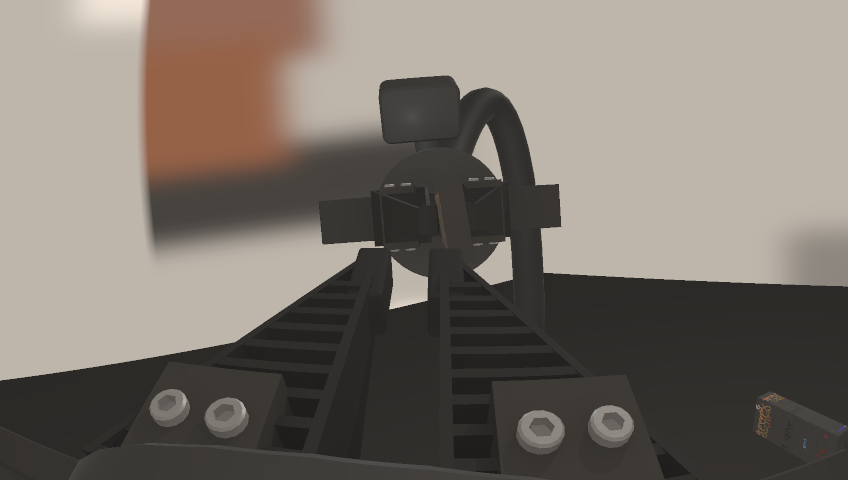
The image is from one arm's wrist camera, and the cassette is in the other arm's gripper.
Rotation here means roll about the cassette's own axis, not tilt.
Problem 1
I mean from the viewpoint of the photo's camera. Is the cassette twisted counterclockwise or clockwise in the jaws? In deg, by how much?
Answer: Counterclockwise, 6°

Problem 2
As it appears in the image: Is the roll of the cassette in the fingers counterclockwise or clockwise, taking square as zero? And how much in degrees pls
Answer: Counterclockwise, 6°
